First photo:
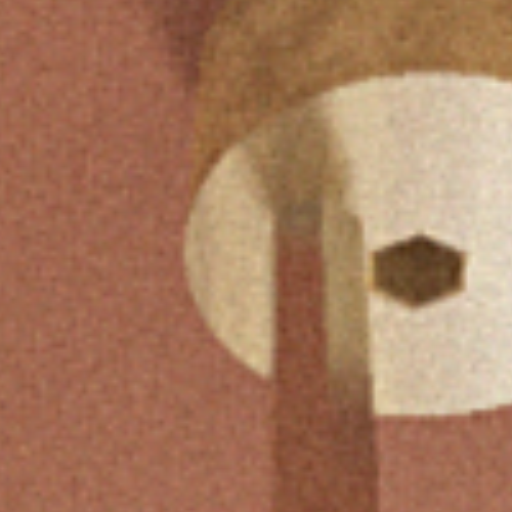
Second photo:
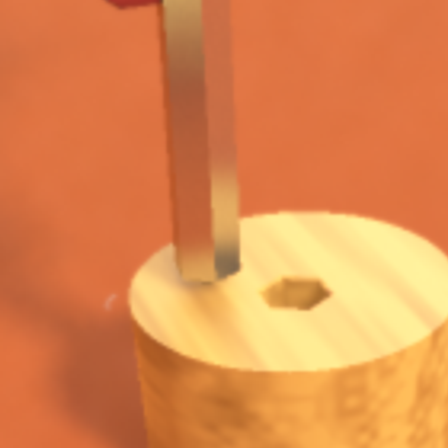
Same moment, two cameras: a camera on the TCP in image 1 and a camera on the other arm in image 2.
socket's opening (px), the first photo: [417, 272]
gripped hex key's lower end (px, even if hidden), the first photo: [315, 228]
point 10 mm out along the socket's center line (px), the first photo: [420, 353]
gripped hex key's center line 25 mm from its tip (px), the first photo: [322, 453]
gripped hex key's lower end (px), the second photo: [208, 270]
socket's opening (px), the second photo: [295, 292]
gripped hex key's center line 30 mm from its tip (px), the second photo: [195, 49]
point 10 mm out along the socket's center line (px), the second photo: [291, 223]
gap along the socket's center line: 2 mm
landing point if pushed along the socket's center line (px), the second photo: [209, 282]
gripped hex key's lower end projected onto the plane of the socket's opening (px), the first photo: [315, 213]

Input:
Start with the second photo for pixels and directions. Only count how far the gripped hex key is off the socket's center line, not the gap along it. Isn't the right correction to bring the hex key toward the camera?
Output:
Yes

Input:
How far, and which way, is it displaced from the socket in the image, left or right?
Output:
11 mm left

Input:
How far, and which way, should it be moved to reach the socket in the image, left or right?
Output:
11 mm right
